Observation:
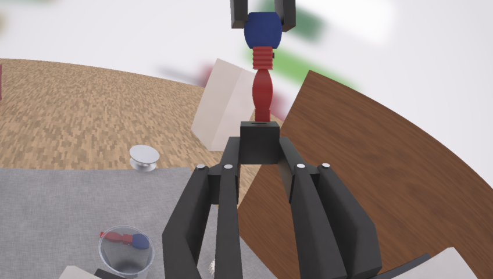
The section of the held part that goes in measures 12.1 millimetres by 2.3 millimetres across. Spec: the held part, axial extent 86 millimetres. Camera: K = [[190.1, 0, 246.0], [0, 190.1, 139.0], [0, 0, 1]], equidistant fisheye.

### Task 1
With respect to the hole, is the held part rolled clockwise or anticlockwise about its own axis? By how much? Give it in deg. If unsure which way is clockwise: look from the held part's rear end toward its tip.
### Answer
Unclear from this view: somewhere between 30 deg clockwise and 0 deg. A closer look or another angle would help.
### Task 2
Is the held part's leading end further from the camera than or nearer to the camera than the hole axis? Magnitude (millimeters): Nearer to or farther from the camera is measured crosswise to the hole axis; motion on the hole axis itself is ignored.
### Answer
Unclear from this view: somewhere between 1.0 mm nearer and 14.0 mm further. I'd look again from closer, or from another side.
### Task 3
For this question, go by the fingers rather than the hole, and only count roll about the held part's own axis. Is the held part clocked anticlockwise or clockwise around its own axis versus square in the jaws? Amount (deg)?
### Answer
Unclear from this view: somewhere between 38 deg clockwise and 7 deg clockwise. A closer look or another angle would help.
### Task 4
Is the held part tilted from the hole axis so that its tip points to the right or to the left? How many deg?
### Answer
0 deg
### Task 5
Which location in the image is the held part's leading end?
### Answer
(262, 121)
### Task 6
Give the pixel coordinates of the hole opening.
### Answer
(258, 123)
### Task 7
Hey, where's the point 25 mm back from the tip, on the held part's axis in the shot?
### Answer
(262, 89)
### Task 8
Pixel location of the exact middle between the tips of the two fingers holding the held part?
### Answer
(262, 26)
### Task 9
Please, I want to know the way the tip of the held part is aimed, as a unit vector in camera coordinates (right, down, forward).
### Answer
[0.00, 0.95, 0.31]
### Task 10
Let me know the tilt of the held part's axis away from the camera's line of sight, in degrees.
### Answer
78
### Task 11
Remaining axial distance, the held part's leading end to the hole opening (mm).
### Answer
1.1 mm
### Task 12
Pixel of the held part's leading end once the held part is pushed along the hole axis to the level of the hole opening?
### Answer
(262, 122)
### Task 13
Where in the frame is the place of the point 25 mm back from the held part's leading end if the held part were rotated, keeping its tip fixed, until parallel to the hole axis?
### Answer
(262, 89)
